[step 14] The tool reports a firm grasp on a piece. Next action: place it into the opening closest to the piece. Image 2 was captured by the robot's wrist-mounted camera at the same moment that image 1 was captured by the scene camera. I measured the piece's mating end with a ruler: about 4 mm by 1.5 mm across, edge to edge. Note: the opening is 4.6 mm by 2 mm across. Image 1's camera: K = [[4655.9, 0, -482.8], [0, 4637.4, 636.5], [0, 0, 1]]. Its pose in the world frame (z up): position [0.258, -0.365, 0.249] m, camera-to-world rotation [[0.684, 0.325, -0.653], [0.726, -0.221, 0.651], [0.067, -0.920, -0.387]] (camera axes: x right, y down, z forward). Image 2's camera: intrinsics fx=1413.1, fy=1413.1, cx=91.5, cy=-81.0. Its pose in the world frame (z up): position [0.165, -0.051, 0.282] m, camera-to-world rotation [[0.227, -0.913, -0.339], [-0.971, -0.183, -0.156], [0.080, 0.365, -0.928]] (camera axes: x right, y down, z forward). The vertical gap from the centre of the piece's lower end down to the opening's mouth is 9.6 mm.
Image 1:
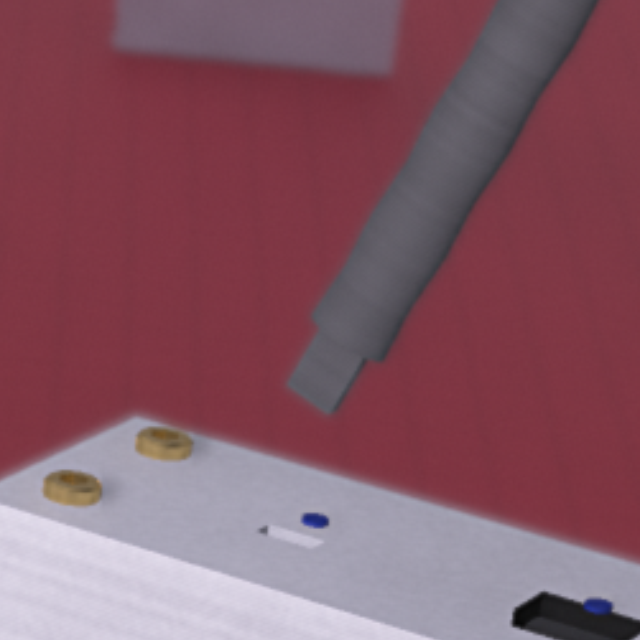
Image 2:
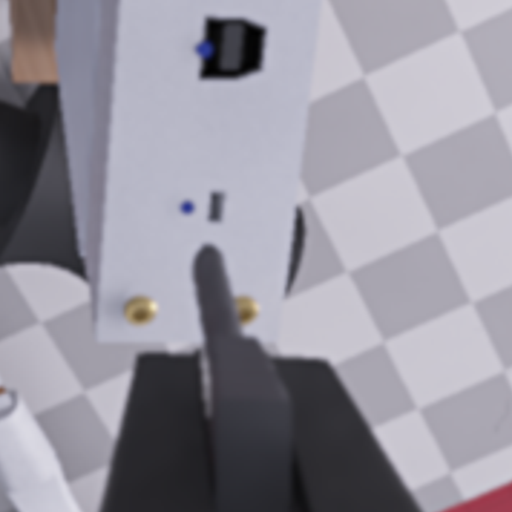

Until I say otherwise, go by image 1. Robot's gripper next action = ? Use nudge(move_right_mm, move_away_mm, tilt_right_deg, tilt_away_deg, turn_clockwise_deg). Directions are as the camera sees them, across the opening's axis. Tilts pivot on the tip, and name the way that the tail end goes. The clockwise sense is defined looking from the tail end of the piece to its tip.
nudge(-0.1, -3.0, -21, 2, 2)
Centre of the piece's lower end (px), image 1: (310, 399)
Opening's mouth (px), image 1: (290, 536)
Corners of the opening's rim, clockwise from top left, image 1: (255, 531), (268, 524), (324, 541), (311, 548)
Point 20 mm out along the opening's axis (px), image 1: (327, 276)
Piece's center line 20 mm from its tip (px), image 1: (448, 169)
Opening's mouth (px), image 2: (216, 206)
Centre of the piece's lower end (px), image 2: (206, 259)
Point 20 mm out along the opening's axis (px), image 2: (244, 303)
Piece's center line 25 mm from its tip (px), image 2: (219, 320)
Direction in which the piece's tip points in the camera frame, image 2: [0.03, -0.02, 1.00]
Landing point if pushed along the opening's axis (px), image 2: (194, 214)
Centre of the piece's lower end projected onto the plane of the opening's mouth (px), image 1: (293, 522)
